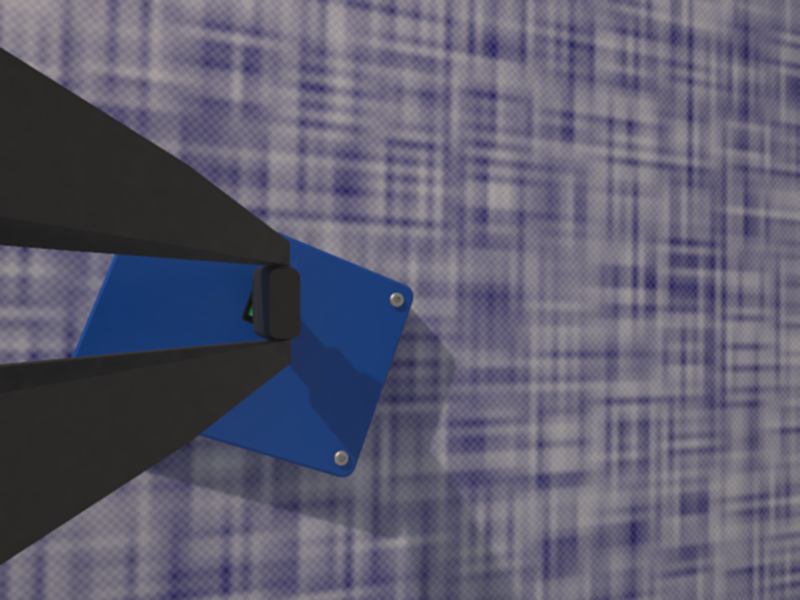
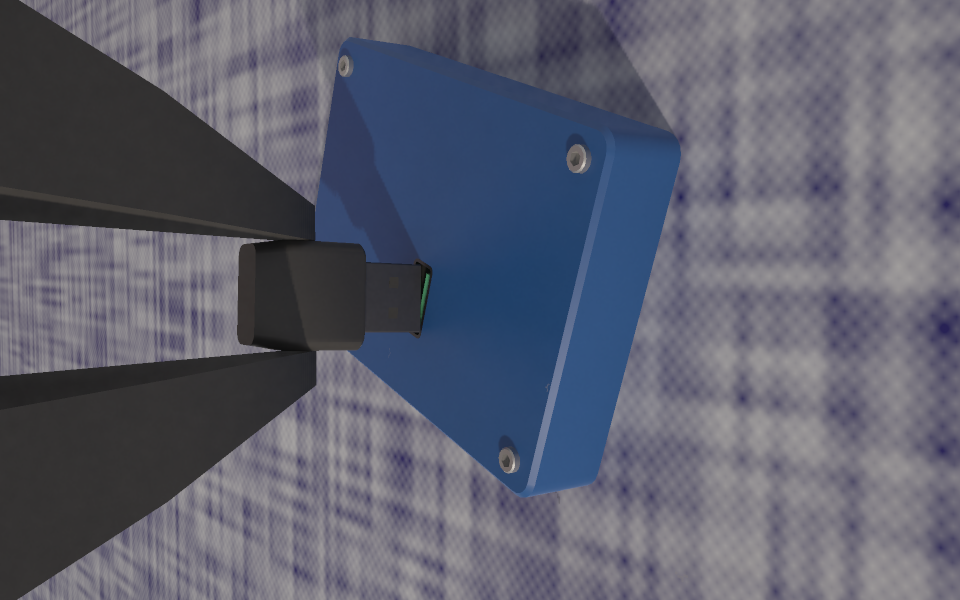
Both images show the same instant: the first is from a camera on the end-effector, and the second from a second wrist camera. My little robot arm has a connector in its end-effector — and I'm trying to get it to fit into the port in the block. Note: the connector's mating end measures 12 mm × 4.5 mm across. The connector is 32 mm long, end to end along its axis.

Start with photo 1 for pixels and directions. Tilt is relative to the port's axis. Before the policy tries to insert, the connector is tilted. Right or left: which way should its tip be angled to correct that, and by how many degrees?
Right, 2 degrees

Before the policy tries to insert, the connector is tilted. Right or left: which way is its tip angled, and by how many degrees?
Left, 2 degrees

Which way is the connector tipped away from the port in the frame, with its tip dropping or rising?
rising

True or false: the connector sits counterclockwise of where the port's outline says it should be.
True.

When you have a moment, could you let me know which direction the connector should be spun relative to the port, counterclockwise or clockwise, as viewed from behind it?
Clockwise
